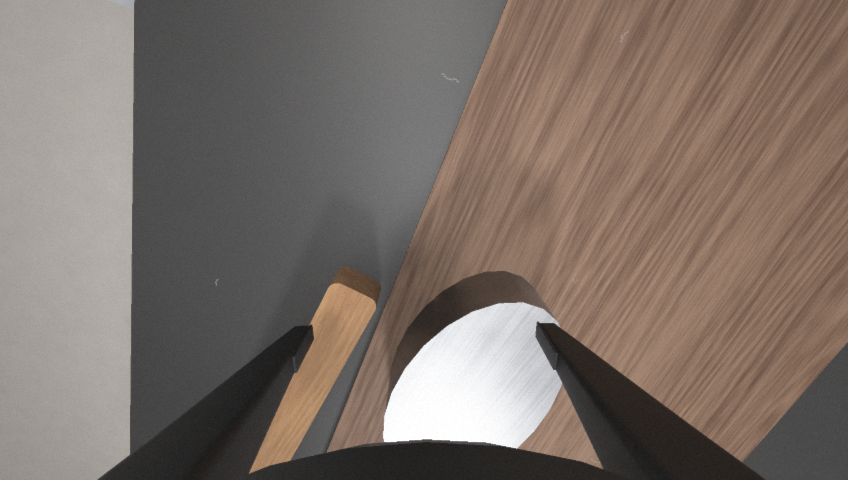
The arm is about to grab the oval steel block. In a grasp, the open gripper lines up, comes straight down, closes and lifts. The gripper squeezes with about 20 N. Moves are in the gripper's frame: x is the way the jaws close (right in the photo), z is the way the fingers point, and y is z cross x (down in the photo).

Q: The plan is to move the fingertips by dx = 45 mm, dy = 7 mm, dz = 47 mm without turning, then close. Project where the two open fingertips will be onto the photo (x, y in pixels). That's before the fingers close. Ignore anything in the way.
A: [437, 288] and [598, 287]

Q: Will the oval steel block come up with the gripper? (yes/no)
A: no

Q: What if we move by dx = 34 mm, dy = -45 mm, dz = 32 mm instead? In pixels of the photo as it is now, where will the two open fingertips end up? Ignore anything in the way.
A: [411, 187] and [606, 184]

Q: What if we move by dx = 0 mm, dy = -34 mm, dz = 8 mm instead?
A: [309, 230] and [537, 227]

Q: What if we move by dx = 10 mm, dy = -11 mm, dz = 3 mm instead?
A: [342, 300] and [566, 297]
